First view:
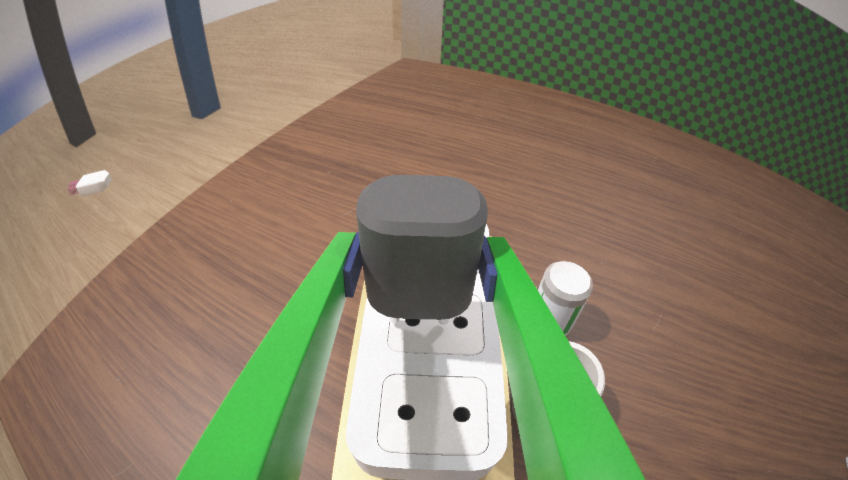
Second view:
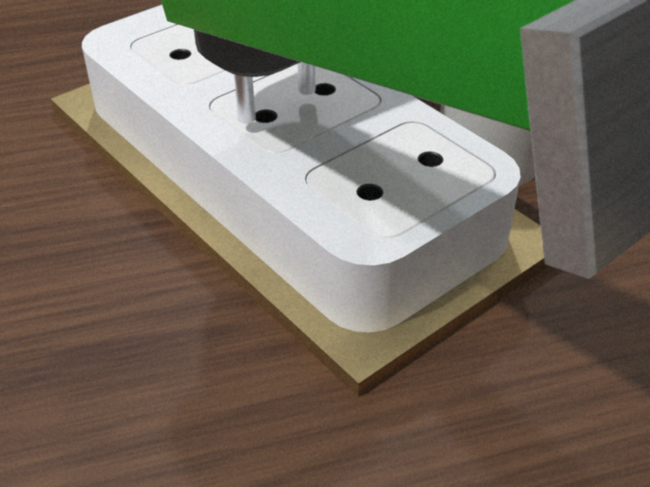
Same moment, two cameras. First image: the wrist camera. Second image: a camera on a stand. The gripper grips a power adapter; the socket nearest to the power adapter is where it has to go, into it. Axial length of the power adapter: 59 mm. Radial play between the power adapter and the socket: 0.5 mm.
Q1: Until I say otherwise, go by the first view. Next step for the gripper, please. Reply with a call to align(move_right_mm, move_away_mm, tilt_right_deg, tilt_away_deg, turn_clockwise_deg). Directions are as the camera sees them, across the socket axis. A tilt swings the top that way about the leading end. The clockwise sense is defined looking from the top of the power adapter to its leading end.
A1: align(7.0, 2.0, 0, 0, 1)
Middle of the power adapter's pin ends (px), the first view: x=418, y=320
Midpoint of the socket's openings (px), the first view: x=436, y=321
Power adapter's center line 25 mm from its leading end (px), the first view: x=419, y=278
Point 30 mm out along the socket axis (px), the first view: x=441, y=271
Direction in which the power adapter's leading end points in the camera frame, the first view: [-0.03, 0.72, 0.69]
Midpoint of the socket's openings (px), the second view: x=295, y=102
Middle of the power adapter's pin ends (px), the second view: x=277, y=105
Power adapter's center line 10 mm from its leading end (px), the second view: x=275, y=70
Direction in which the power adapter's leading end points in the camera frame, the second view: [0.00, 0.74, 0.68]
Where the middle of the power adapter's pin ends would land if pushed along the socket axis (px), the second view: x=277, y=115
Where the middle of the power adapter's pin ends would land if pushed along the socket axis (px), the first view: x=418, y=324
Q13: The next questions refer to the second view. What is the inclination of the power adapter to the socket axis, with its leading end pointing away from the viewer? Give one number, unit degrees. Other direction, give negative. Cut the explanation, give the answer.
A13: 0
